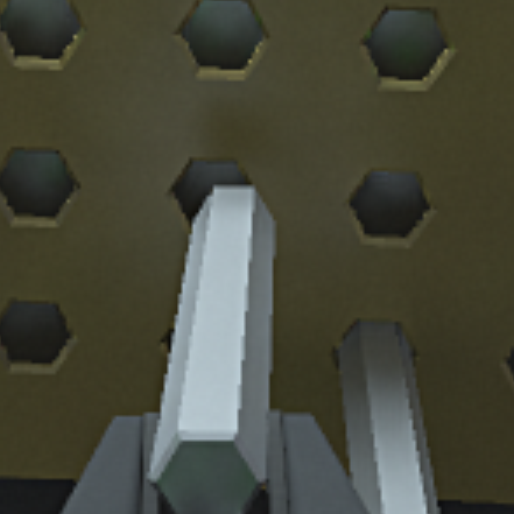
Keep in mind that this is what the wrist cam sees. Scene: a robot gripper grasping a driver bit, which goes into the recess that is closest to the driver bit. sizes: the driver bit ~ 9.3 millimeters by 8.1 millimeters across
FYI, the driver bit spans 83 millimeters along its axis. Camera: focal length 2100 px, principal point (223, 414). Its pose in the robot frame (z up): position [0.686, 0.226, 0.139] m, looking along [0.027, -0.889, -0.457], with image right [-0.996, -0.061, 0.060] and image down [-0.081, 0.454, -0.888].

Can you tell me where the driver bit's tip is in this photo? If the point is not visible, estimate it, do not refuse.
(234, 220)

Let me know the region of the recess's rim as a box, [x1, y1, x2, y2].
[174, 163, 251, 231]

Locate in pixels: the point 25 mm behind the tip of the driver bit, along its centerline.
(228, 279)

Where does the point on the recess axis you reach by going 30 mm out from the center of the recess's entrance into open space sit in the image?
(210, 298)

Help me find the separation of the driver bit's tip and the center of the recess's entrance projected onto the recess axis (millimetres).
13.3 mm

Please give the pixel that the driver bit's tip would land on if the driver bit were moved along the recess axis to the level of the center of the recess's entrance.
(234, 178)

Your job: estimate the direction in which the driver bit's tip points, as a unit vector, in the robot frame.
[0.02, -0.99, -0.13]

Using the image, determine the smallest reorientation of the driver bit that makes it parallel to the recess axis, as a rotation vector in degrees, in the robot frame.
[-8, 0, 2]

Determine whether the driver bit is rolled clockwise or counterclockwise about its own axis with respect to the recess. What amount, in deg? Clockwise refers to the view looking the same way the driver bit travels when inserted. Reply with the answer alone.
counterclockwise, 4°

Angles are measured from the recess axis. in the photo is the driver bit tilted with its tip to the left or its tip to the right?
right

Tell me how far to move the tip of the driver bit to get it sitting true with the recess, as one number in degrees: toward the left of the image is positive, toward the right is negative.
2°

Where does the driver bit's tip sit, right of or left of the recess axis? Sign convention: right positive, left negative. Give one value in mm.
2.5

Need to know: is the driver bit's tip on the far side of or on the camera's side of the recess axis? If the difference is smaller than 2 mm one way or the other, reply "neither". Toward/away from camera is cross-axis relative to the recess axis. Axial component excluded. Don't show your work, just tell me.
camera's side

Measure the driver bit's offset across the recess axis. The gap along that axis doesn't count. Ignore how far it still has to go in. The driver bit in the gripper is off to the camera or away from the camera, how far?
To the camera, 2.5 mm.

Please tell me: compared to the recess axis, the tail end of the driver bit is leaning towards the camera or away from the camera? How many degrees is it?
towards, 8°

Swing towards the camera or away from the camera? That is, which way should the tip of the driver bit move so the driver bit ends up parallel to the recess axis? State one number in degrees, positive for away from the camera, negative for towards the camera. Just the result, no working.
-8
